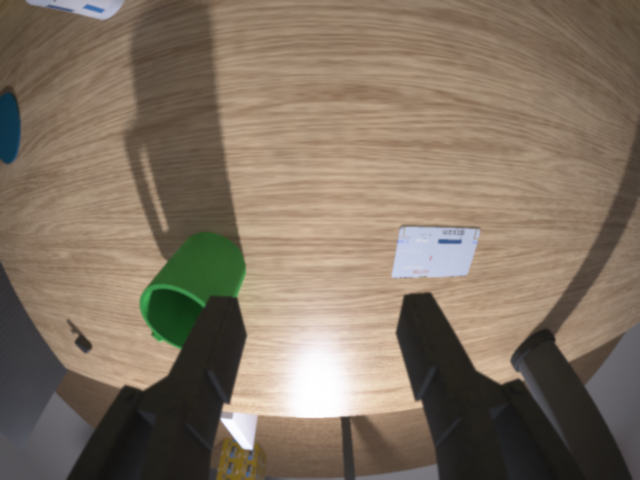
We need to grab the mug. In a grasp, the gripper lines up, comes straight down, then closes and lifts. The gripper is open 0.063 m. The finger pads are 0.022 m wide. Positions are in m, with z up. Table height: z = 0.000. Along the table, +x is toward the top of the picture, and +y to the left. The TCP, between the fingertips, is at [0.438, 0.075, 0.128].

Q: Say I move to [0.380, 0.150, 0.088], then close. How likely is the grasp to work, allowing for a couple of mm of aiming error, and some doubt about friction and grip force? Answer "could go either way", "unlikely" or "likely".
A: unlikely
